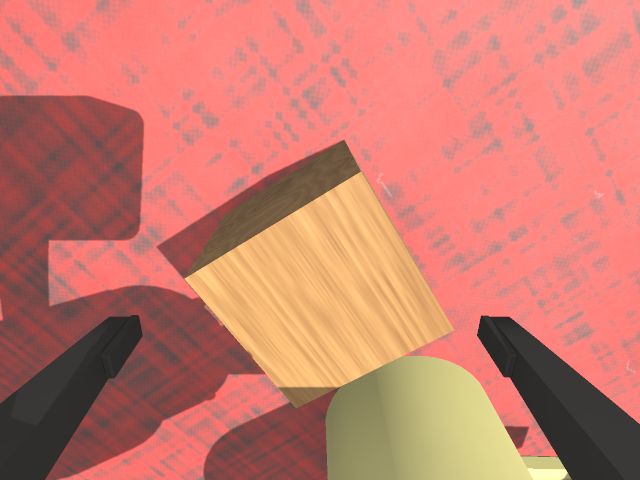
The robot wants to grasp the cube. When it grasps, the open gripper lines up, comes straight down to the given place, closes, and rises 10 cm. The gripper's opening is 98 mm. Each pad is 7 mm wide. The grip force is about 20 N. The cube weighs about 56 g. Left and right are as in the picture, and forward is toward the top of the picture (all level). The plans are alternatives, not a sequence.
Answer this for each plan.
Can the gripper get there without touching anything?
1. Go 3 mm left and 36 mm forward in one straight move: Yes.
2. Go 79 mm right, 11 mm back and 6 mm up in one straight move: No.
